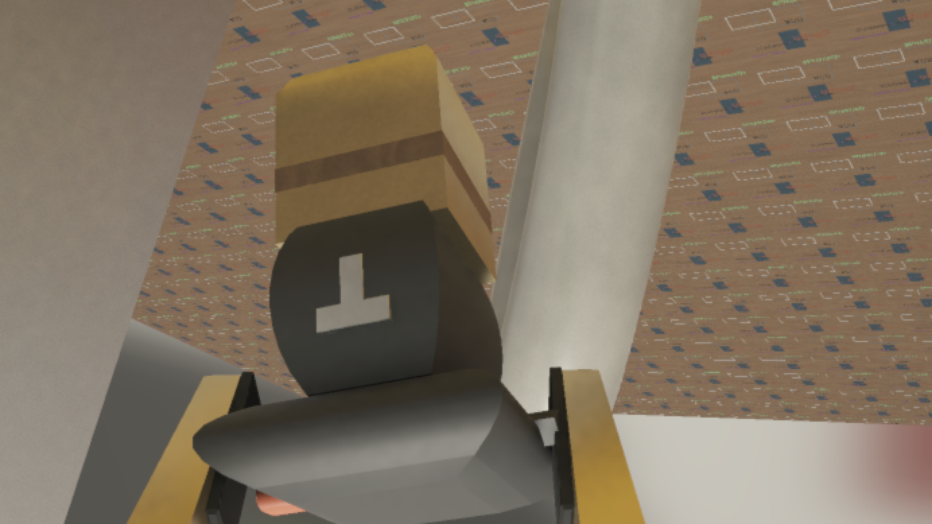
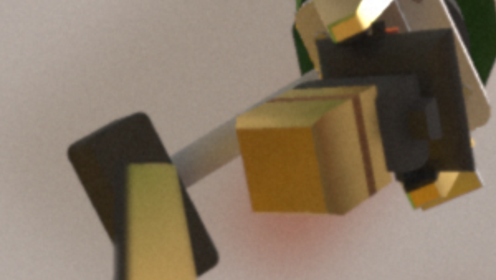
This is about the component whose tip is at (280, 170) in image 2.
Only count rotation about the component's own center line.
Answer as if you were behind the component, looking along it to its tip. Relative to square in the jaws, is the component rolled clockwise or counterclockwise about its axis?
counterclockwise
